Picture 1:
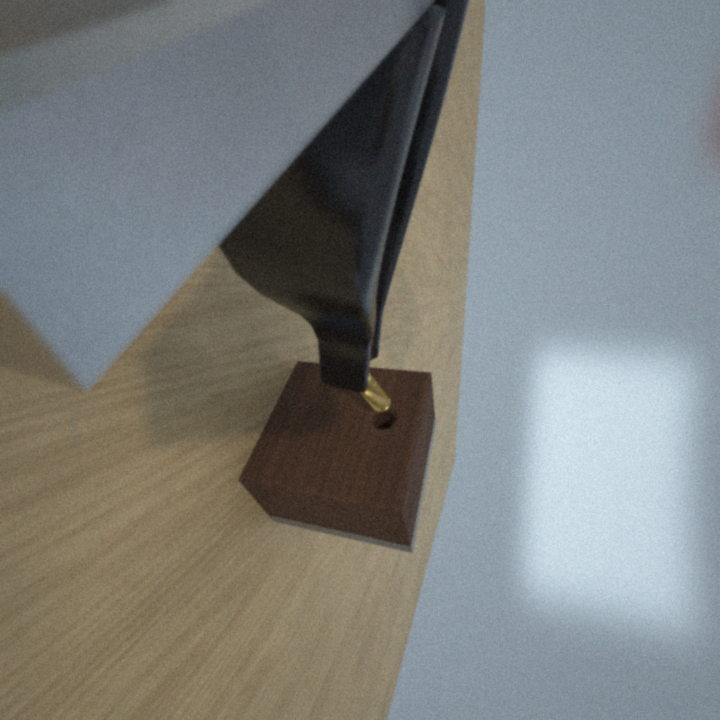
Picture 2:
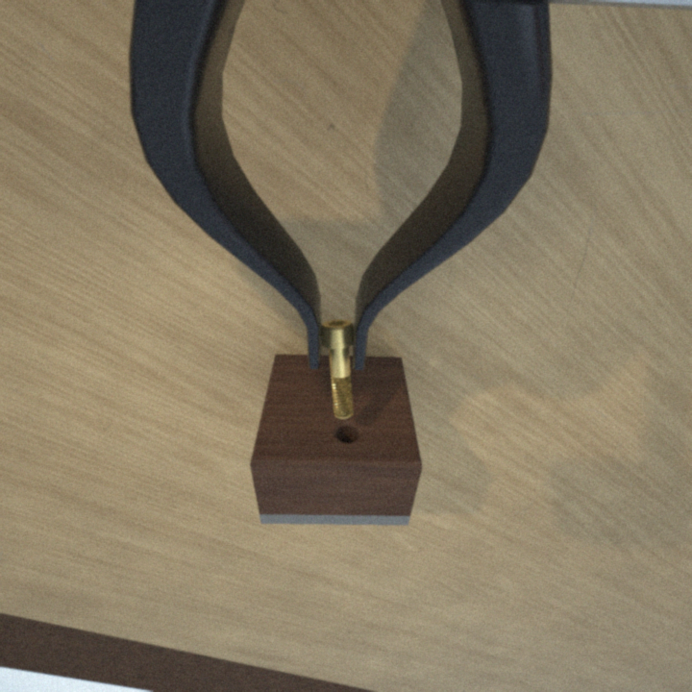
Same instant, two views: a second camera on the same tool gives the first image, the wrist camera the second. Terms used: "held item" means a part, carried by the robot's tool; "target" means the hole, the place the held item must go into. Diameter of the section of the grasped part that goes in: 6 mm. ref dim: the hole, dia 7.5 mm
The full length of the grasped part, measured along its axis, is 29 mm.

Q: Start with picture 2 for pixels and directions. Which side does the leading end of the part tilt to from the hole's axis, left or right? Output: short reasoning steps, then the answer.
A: Leading end at [343, 414]
20 mm back along its center line: [339, 353]
If it were straight, that would be at [345, 363]
The difference has a component of 7.6 px left
At about 3.54 px/mm, that's 7.6 / 3.54 = 2.1 mm
Its tail end leans asin(2.1 / 20) = 6° that way, so its leading end points right
Answer: right

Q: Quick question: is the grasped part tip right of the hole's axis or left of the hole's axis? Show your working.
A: Leading end at [343, 414], hole at [347, 431]
Gap along the axis ≈ 10.1 mm
Pushed straight in, it lands at [342, 435]
Its miss has a component of 4.7 px left
Scale that way ≈ 3.08 px/mm
Offset = 4.7 / 3.08 = 1.5 mm
Answer: left

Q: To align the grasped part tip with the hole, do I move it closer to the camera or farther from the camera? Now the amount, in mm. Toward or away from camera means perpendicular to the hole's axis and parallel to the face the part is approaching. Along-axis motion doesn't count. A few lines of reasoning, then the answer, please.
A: Picture 2: leading end at [343, 414], hole at [347, 431]
Picture 1: leading end at [382, 404], hole at [382, 418]
Let g be the gap along the axis, d the offset away from picture 2's camera, and s the offset to the right in picture 2
s ≈ -1.5 mm
In picture 2 it looks 5.2 mm out along the axis: 0.65 g + 0.76 d + 0.01 s = 5.2
In picture 1 it looks 0.9 mm across the axis (right is positive): -0.89 d + 0.46 s = 0.9
Solving: g = 10.1 mm, d = -1.8 mm
Answer: 1.8 mm farther

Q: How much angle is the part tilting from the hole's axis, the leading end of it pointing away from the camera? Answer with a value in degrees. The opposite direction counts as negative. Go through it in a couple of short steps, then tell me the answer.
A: Leading end at [343, 414]
20 mm back along its center line: [339, 353]
If it were straight, that would be at [345, 363]
The difference has a component of 12.8 px farther from the camera
At about 2.21 px/mm, that's 12.8 / 2.21 = 5.8 mm
Its tail end leans asin(5.8 / 20) = 17° that way, so its leading end points closer to the camera
Answer: -17
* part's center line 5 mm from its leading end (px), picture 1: [375, 395]
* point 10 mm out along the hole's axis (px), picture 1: [378, 399]
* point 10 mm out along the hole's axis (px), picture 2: [348, 410]
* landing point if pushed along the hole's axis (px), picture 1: [386, 422]
